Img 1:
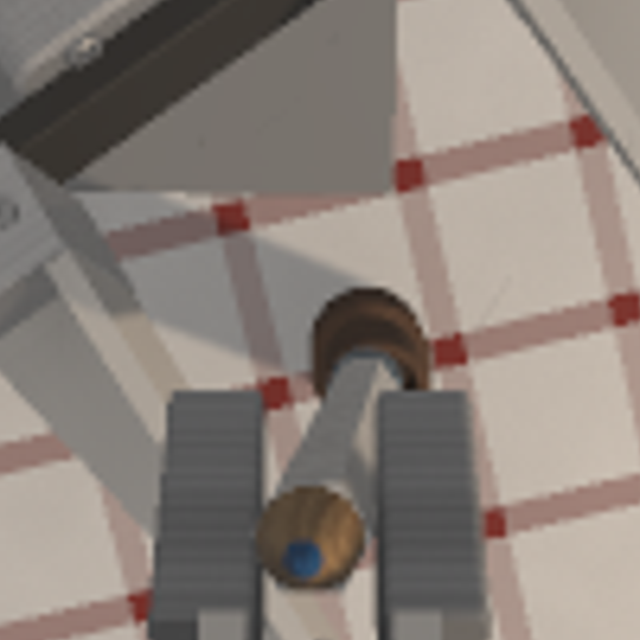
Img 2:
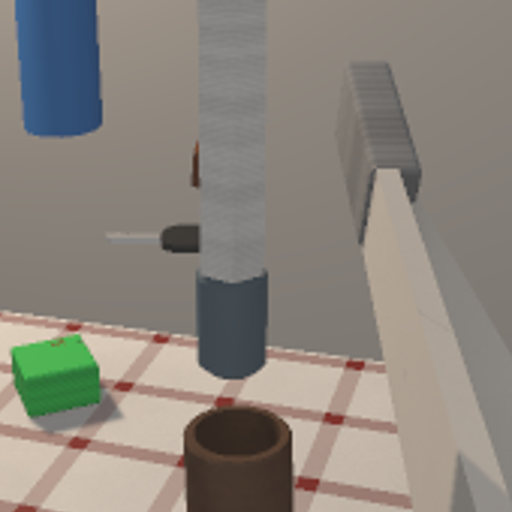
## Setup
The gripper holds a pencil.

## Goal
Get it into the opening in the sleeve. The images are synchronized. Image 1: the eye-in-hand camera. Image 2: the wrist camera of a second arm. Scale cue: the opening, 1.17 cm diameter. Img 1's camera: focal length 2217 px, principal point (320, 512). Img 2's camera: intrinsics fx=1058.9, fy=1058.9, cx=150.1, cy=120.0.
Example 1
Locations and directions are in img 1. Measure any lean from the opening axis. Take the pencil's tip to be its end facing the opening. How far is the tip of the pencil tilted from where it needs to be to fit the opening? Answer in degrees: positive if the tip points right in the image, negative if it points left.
+3°

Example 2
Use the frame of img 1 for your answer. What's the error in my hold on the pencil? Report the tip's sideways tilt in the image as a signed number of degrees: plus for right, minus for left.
3°

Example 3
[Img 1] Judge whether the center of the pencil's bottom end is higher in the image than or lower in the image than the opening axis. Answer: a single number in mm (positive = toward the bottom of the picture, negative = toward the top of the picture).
-3.4

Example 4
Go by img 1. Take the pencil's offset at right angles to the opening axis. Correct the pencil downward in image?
Yes

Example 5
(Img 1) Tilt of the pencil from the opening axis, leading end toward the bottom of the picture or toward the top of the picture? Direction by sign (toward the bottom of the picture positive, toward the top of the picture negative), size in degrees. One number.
2

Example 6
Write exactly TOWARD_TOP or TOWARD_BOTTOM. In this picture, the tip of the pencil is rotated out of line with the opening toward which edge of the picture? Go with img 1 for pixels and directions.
TOWARD_BOTTOM

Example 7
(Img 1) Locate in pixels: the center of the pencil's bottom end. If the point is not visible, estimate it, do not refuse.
(367, 381)

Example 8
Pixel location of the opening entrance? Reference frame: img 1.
(377, 396)

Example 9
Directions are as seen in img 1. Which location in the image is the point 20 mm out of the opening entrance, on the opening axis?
(380, 416)

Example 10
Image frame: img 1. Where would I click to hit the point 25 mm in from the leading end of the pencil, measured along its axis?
(360, 400)

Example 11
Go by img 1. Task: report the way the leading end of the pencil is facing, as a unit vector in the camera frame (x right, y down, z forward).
[0.05, -0.15, 0.99]

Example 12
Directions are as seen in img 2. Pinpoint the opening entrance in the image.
(237, 432)

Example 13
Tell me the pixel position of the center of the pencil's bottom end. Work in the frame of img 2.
(231, 365)

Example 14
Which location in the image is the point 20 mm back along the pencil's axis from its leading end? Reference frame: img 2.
(231, 221)

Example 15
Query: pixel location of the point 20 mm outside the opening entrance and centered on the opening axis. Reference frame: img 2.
(233, 294)

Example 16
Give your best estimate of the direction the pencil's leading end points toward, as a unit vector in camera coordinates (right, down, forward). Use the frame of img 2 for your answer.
[0.02, 0.95, 0.31]

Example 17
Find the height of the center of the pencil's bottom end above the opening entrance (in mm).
12.0 mm

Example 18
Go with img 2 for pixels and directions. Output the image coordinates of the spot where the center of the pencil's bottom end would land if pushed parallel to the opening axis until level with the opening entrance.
(234, 447)

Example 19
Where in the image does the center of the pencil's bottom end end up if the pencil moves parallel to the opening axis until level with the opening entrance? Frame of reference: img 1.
(365, 371)
